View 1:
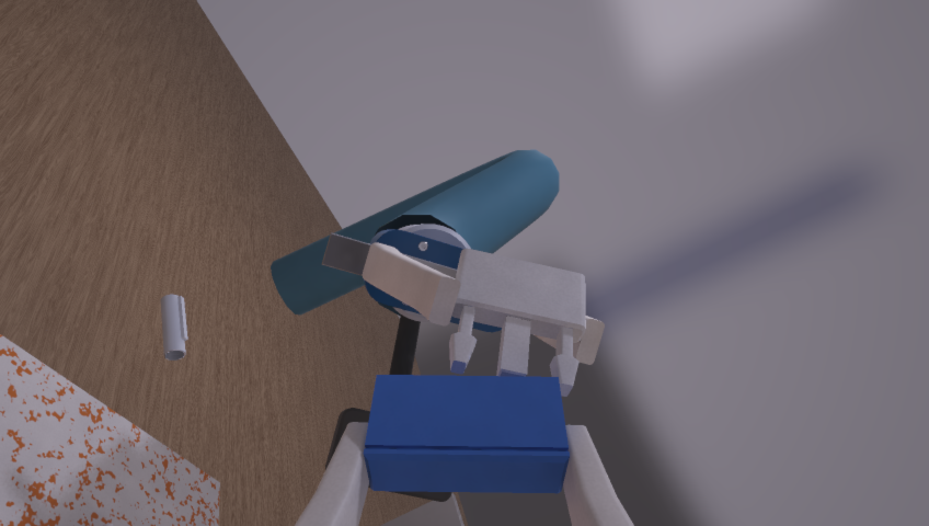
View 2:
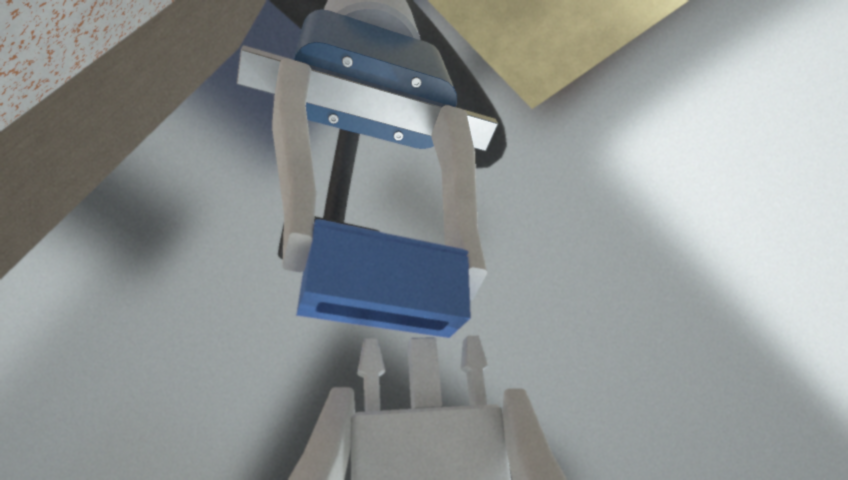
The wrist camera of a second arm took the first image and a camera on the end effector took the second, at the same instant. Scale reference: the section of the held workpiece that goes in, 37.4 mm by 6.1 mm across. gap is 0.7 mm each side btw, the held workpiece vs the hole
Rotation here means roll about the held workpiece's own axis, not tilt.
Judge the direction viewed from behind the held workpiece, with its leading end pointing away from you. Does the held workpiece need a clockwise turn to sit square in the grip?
No
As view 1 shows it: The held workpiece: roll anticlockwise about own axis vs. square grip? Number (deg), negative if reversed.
10.7
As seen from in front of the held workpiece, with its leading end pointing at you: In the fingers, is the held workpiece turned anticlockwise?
Yes
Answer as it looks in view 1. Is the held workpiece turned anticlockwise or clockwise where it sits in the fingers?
Anticlockwise
